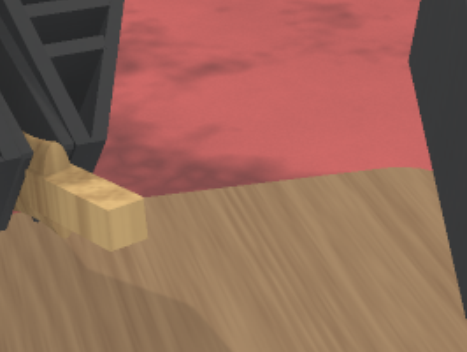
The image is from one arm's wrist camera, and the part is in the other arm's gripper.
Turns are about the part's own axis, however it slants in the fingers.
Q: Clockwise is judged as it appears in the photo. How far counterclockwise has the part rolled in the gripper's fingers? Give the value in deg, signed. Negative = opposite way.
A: 4
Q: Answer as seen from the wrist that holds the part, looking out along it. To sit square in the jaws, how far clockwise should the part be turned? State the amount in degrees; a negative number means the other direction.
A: -4
